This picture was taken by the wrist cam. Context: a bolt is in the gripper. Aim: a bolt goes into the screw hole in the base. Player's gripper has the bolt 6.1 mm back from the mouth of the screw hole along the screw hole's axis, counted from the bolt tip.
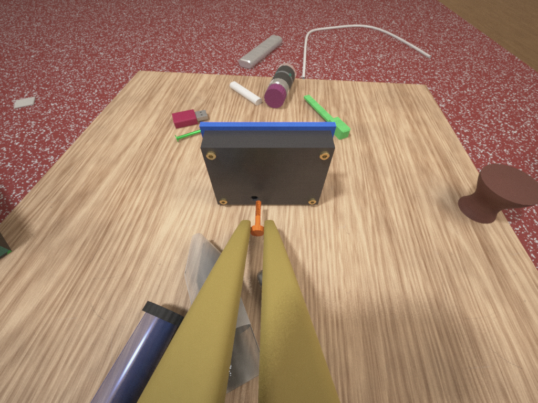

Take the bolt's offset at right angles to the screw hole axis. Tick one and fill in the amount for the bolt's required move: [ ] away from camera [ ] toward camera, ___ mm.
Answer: Away from camera, 4.1 mm

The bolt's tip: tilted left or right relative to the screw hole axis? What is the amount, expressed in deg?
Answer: 0 deg
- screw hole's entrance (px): (254, 198)
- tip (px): (258, 202)
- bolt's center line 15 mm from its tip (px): (257, 219)
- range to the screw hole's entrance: 17.8 cm
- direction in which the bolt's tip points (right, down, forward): [0.01, -0.80, 0.59]
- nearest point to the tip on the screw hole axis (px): (254, 205)
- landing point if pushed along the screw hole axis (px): (258, 195)
